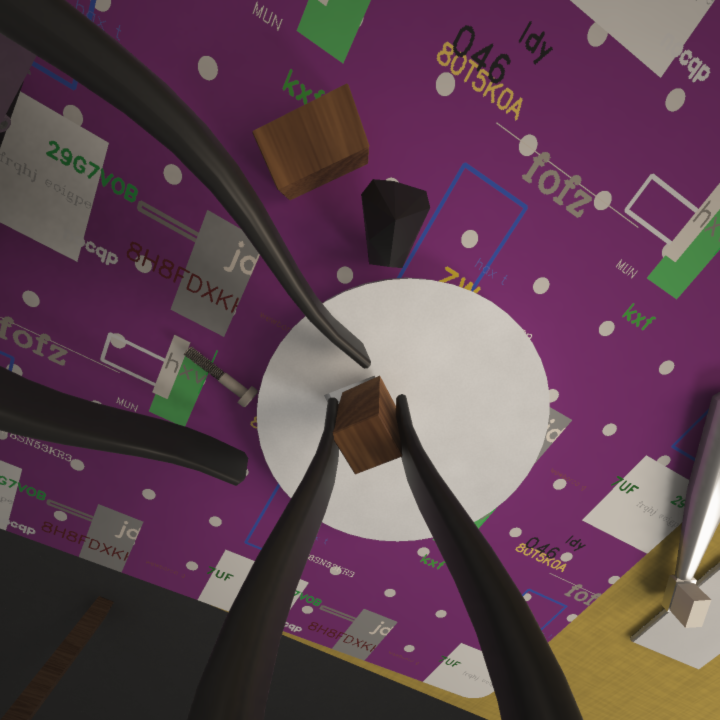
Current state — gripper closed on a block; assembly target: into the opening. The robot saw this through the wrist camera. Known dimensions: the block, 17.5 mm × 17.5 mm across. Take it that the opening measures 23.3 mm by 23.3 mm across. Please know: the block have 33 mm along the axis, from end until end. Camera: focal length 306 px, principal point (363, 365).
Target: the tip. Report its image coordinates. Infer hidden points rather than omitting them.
(370, 400)
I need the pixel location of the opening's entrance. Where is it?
(359, 408)
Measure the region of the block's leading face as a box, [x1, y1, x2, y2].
[343, 376, 396, 423]
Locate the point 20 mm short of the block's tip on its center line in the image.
(368, 425)
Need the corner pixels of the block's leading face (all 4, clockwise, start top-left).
(343, 392), (379, 376), (396, 409), (361, 423)
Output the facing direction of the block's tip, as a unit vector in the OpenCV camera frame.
[0.06, -0.34, 0.94]
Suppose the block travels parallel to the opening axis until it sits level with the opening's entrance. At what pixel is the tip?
(370, 398)
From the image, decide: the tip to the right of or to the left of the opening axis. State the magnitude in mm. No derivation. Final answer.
4.8 mm right
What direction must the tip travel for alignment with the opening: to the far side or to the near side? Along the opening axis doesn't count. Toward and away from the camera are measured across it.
far side
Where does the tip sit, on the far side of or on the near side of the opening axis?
near side
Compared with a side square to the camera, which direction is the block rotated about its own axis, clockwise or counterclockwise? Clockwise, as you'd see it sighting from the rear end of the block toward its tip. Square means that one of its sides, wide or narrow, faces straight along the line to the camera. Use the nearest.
counterclockwise
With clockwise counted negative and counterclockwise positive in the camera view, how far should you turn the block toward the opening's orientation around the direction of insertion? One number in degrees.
-5°
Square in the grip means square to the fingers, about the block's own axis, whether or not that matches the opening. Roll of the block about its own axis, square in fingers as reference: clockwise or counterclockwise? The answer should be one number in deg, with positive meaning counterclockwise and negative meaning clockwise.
25
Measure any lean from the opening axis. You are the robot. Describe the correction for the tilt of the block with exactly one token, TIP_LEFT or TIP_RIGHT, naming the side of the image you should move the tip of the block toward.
TIP_LEFT
